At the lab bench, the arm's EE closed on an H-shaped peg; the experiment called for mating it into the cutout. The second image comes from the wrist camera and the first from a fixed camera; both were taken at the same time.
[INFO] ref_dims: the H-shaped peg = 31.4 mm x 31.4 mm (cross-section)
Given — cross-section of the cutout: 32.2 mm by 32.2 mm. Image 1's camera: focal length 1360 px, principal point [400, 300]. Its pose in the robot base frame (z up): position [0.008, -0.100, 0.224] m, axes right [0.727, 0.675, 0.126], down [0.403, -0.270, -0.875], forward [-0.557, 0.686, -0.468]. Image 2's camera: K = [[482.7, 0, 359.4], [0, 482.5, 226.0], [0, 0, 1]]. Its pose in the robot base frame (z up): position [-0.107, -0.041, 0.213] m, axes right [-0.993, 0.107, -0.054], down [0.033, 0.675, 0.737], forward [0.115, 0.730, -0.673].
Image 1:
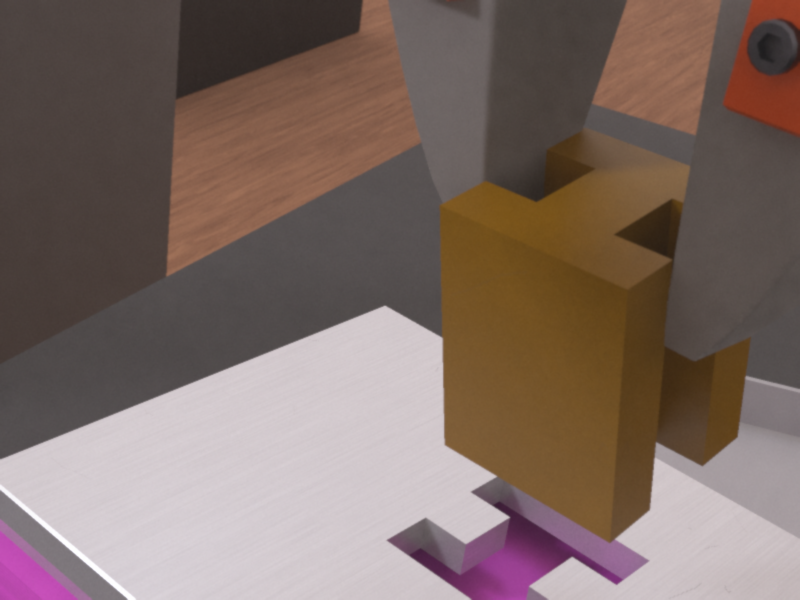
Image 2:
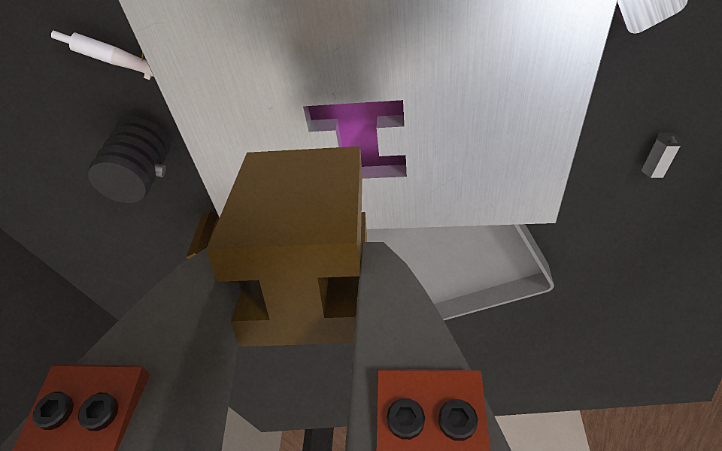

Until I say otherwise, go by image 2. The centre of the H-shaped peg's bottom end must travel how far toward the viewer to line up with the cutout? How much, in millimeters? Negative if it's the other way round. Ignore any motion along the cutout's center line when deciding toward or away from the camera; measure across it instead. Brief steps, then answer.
Image 2: leading end at [310, 196], cutout at [357, 143]
Image 1: leading end at [590, 441], cutout at [519, 550]
Let g be the gap along the axis, d the offset away from image 2's camera, and s the offset to the right in image 2
s ≈ -12.6 mm
In image 2 it looks 16.6 mm out along the axis: 0.62 g + 0.79 d + 0.05 s = 16.6
In image 1 it looks 7.1 mm across the axis (right is positive): 0.71 d - 0.71 s = 7.1
Solving: g = 31.1 mm, d = -2.6 mm
=> -2.6
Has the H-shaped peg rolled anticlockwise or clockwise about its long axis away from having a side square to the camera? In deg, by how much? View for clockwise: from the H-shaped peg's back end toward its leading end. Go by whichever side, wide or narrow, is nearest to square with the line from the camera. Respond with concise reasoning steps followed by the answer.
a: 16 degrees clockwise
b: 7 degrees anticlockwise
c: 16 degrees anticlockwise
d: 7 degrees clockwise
Across its leading end, its midline runs from [258, 199] to [363, 194]
Square to the camera, that would run from [257, 187] to [362, 206]
So it's rolled about 16° anticlockwise
=> c
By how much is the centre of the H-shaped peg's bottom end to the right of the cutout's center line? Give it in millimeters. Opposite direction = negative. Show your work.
Leading end at [310, 196], cutout at [357, 143]
Gap along the axis ≈ 31.3 mm
Pushed straight in, it lands at [322, 132]
Its miss has a component of 37.1 px to the left
Scale that way ≈ 2.94 px/mm
Offset = 37.1 / 2.94 = 12.6 mm
=> -12.6
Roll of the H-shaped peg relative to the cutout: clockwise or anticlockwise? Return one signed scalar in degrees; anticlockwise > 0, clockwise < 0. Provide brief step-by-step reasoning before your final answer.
Across its leading end, its midline runs from [258, 199] to [363, 194]
Matched to the cutout, that would run from [258, 200] to [363, 192]
So it's rolled about 2° clockwise
=> -2
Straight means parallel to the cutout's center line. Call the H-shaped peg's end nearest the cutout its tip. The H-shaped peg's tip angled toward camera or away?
away
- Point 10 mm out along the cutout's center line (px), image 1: [529, 503]
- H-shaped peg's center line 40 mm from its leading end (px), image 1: [603, 211]
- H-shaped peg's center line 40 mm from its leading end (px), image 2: [293, 294]
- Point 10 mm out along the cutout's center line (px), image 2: [356, 162]
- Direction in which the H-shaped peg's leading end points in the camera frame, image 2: [0.02, -0.61, 0.79]
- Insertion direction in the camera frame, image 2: [0.05, -0.74, 0.67]
